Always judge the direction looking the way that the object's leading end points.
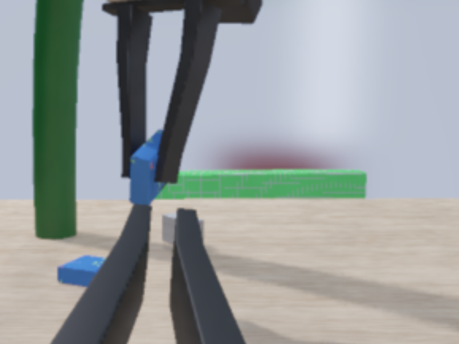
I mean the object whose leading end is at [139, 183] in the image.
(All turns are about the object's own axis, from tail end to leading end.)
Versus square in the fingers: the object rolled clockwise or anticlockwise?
anticlockwise
